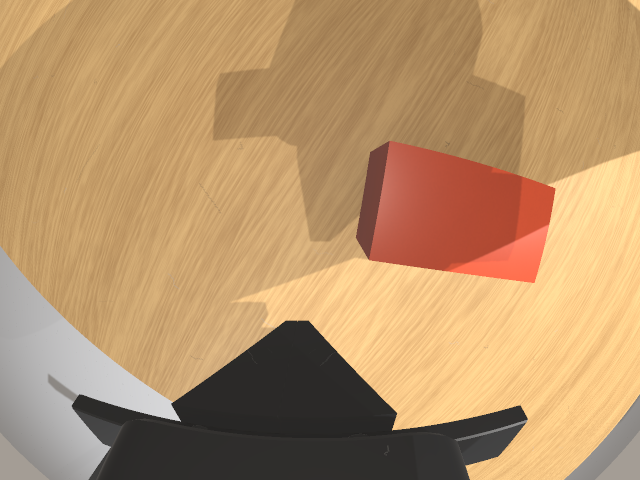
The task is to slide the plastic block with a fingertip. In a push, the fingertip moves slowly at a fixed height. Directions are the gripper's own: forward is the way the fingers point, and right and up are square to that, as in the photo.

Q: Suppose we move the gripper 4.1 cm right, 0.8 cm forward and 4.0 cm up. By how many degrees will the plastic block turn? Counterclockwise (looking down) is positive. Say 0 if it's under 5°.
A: -22

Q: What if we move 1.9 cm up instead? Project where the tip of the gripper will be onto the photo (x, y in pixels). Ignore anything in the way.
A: (295, 285)

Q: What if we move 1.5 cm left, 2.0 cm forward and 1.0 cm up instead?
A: (264, 278)

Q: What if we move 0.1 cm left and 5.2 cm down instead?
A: (301, 403)
